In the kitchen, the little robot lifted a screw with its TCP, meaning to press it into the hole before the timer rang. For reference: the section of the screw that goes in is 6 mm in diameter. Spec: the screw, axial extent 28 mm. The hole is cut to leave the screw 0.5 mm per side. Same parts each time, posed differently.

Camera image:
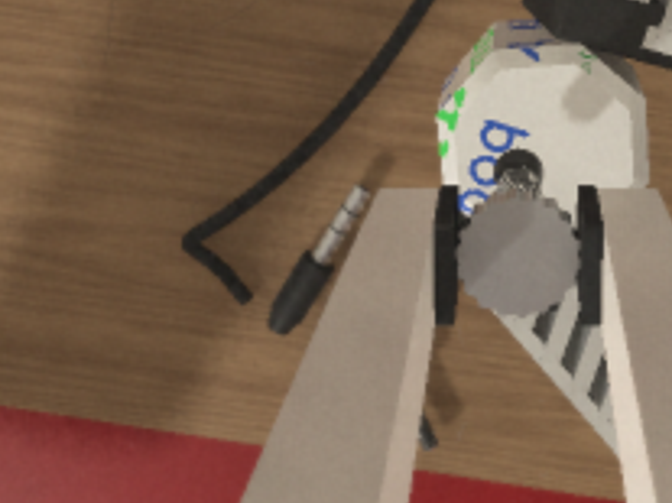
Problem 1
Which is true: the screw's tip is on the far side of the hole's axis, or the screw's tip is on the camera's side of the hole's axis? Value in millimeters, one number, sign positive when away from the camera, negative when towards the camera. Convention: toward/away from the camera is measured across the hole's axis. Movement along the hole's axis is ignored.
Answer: 0
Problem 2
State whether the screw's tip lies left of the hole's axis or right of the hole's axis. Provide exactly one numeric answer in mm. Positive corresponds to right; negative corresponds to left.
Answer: 0
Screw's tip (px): [518, 187]
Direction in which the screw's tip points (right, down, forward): [0.01, -0.32, 0.95]

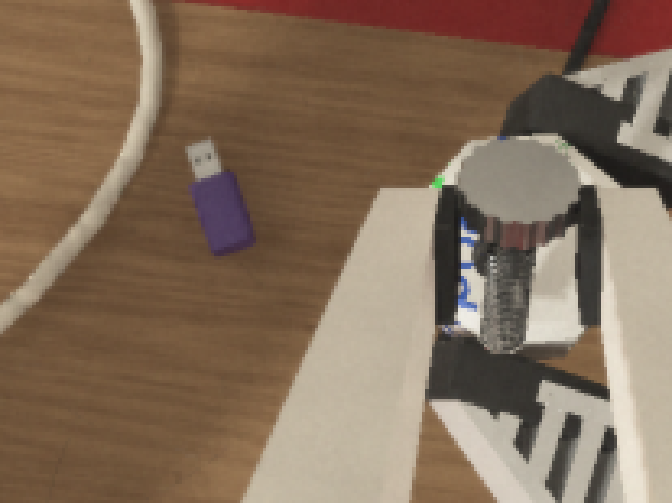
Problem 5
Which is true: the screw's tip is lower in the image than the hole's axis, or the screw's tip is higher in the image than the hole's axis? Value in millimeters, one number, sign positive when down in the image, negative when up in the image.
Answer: 12
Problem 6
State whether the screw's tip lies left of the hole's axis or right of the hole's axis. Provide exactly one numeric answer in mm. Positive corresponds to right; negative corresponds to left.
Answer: 1
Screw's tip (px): [502, 337]
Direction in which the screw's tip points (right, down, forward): [-0.07, 0.69, 0.72]

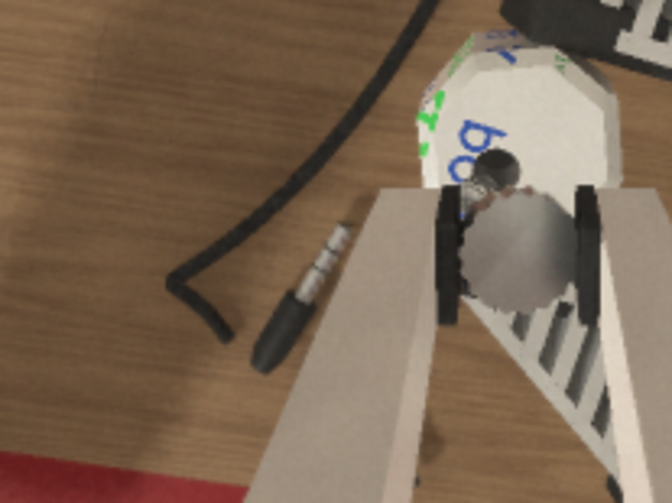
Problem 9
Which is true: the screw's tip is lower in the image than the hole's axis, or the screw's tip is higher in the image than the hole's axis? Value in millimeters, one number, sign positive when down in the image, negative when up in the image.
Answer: 0
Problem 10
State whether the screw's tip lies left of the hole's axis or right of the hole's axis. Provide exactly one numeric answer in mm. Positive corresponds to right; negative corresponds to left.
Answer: -2
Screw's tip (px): [477, 195]
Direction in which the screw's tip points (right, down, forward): [-0.20, -0.26, 0.94]

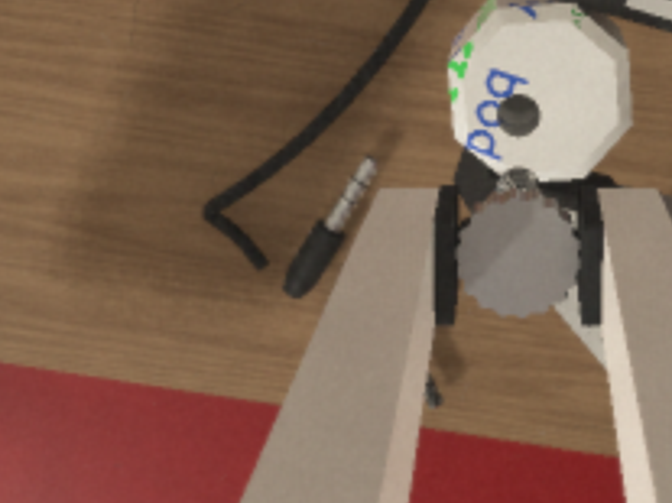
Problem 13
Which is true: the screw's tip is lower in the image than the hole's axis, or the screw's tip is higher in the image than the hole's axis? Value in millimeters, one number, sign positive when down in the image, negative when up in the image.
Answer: 0
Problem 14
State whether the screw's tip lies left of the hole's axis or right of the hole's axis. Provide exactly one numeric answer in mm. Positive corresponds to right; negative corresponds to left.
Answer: 0
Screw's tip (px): [518, 187]
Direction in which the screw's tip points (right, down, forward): [0.01, -0.32, 0.95]

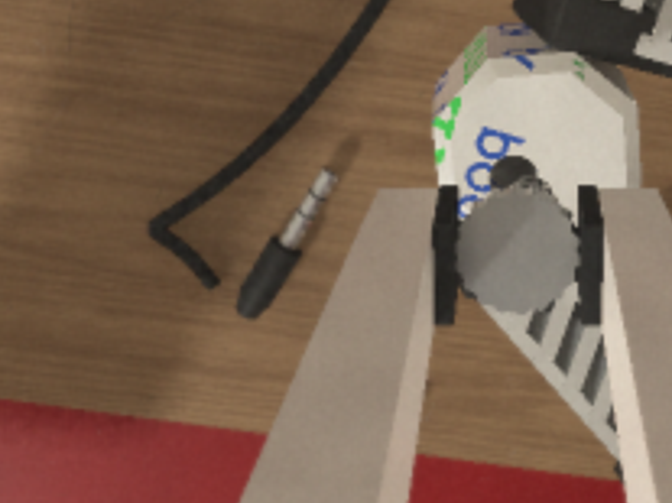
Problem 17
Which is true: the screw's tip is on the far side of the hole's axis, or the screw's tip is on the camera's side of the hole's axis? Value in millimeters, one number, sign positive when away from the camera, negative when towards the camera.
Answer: -1
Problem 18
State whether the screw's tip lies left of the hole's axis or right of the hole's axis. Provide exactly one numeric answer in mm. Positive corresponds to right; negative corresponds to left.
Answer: 2
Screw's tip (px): [530, 196]
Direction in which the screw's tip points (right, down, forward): [0.07, -0.26, 0.96]

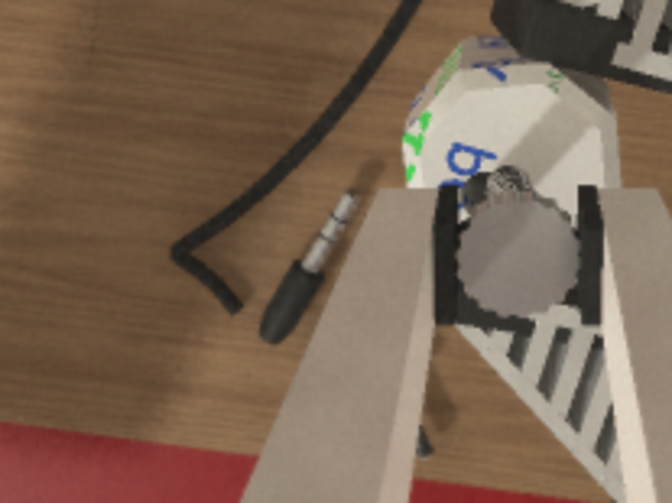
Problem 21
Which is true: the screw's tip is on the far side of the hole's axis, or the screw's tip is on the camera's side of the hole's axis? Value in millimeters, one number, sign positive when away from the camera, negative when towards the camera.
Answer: -2
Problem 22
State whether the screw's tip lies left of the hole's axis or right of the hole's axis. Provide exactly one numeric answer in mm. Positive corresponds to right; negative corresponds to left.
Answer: 3
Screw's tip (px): [508, 186]
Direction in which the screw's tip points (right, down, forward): [-0.04, -0.33, 0.94]
